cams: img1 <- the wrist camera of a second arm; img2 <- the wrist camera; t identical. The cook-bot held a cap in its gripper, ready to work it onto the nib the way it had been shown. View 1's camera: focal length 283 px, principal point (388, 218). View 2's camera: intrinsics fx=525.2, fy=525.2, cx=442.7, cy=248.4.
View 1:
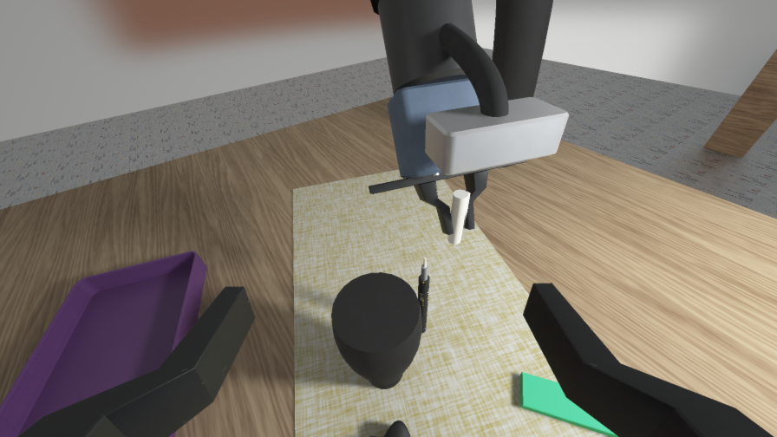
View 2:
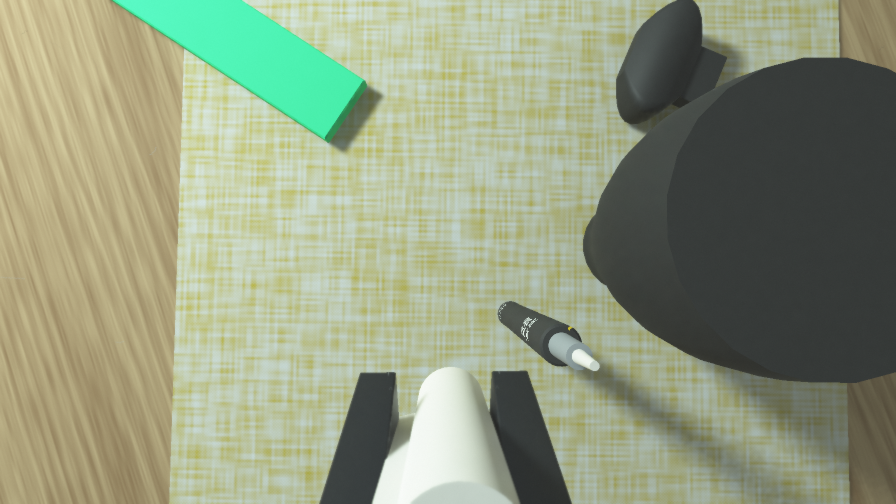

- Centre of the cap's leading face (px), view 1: (454, 239)
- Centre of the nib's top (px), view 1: (425, 258)
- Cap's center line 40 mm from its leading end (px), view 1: (459, 202)
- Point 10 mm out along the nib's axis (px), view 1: (425, 250)
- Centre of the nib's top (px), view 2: (594, 366)
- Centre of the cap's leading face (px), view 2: (450, 399)
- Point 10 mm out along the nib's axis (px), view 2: (611, 376)
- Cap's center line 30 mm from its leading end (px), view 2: (455, 466)
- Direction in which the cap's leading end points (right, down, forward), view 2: [0.00, 0.04, 1.00]
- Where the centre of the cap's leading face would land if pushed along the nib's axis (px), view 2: (450, 386)
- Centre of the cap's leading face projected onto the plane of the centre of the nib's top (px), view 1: (452, 247)
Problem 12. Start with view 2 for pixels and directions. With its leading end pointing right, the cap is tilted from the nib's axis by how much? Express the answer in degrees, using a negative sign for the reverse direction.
0
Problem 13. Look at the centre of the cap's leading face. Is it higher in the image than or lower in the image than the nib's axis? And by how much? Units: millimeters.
Lower, 3.8 mm
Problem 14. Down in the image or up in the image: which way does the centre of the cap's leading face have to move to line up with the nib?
Up
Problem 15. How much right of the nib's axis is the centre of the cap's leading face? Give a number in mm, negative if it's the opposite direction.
-26.7
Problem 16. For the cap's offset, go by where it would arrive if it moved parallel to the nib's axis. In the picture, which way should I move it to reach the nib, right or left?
right
